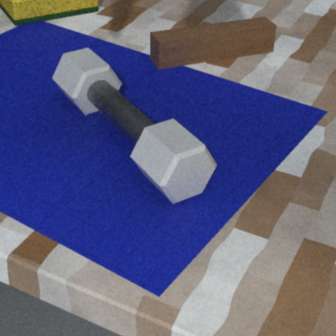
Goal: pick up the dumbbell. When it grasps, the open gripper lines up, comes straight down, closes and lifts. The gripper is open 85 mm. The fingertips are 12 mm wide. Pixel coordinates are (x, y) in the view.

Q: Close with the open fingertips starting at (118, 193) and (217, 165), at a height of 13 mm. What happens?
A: It swings in the fingers, since they grip too far from its center of mass.
